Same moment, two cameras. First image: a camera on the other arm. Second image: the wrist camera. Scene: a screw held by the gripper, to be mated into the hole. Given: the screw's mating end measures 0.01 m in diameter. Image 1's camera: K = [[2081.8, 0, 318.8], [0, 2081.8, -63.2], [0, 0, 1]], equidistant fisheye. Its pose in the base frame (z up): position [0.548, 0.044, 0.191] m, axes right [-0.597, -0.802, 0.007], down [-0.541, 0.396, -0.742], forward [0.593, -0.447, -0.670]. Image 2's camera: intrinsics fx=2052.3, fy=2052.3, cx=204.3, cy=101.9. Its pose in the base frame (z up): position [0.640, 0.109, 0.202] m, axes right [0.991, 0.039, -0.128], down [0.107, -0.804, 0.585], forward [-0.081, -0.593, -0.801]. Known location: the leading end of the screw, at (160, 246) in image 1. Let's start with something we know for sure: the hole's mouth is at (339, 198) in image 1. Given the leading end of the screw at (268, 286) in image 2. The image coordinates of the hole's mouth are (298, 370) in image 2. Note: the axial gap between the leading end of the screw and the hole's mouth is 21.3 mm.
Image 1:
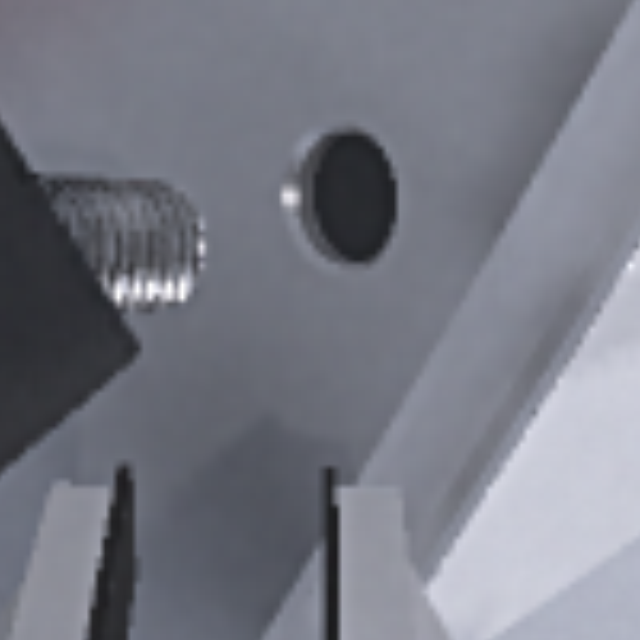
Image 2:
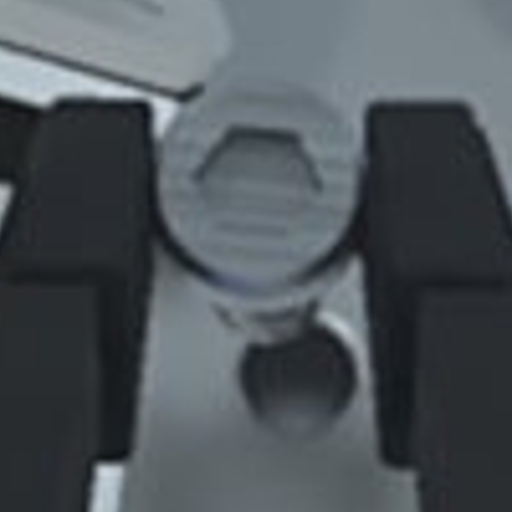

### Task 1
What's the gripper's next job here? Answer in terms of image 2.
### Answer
Swing the screw's back end 6° farther from the camera, pivoting on its leading end. Move the screw 3 mm right and 1 mm closer to the camera. Then push it straight in.
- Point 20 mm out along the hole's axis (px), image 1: (156, 211)
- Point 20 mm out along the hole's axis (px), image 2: (300, 305)
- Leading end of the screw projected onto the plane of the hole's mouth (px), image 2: (269, 357)
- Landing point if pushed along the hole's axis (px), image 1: (355, 229)
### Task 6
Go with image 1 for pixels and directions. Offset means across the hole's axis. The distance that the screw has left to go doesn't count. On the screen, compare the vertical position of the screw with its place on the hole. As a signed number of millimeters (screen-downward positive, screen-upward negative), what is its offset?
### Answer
+3 mm
